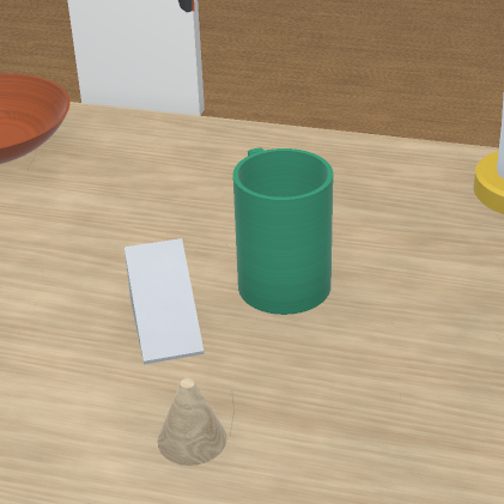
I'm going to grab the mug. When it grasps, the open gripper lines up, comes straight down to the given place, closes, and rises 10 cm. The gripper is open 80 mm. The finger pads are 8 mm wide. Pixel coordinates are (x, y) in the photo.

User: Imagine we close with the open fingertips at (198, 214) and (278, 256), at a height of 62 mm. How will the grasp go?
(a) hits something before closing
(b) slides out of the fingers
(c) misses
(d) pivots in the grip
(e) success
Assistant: b
